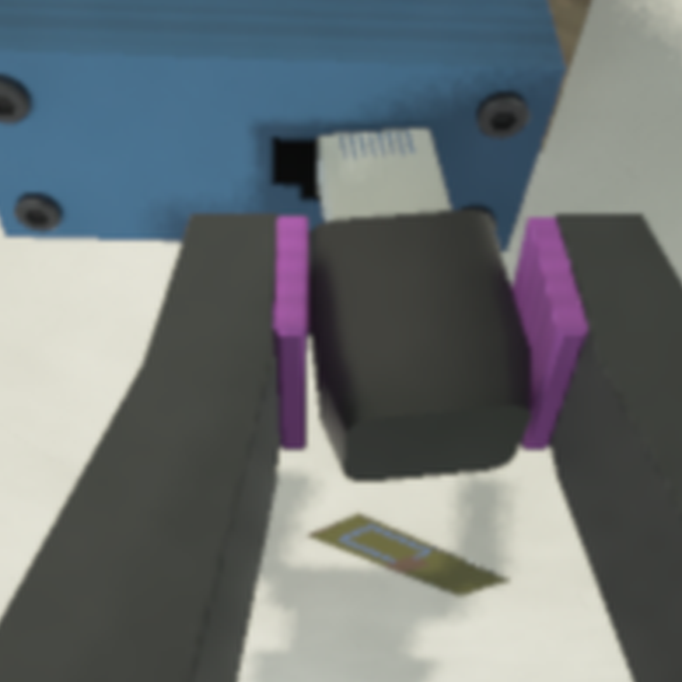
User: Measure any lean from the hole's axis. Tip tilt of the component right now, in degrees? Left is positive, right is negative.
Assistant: +6.3°

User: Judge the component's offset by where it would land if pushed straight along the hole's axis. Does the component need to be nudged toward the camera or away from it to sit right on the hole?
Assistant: Away from it

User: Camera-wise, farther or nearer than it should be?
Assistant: Nearer

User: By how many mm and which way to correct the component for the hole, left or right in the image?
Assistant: 5 mm left

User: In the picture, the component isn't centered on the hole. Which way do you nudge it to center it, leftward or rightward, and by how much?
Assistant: Leftward, 5 mm

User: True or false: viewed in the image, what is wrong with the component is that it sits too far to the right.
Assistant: True
